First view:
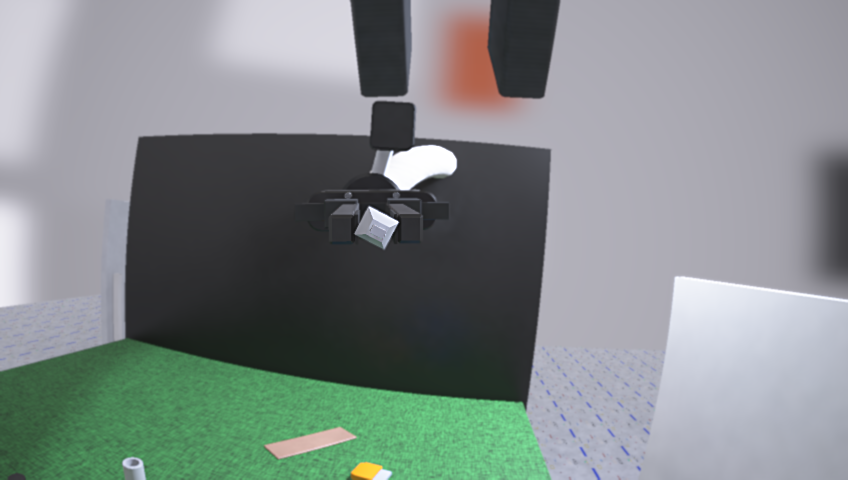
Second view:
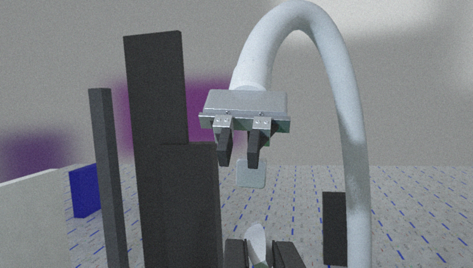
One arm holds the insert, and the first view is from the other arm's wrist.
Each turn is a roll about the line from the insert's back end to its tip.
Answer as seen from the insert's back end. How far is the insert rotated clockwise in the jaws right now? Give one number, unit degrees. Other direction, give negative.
-28.1
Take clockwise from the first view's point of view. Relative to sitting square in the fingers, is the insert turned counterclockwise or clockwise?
Clockwise
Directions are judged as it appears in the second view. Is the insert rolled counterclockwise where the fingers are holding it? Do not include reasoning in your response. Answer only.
Yes
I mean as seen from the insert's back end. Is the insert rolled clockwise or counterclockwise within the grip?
Counterclockwise
